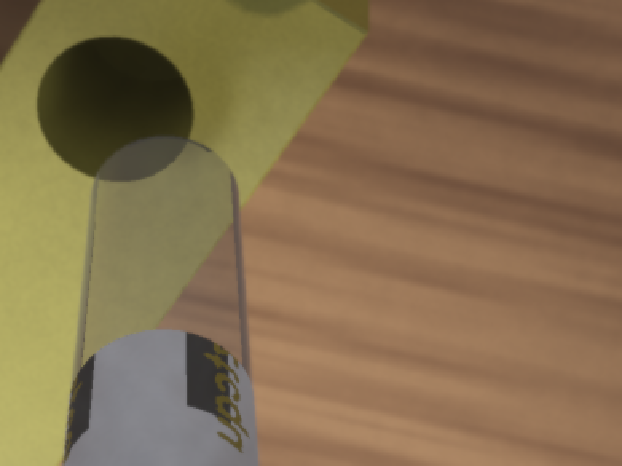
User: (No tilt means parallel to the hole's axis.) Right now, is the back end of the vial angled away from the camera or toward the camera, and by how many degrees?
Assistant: Away from the camera, 2 degrees

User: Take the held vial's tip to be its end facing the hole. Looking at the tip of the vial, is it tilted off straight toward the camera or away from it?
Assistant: Toward

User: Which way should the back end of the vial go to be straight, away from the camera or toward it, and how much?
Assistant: Toward the camera, 2 degrees.

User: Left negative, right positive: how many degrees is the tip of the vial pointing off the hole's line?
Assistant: -8°

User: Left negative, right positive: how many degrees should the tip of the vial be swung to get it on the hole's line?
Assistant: 8°

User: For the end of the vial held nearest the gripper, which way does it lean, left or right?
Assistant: right

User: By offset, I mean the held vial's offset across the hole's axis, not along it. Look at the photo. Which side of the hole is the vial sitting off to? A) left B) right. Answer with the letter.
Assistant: B

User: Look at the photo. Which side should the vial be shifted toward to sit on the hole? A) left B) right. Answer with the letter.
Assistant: A
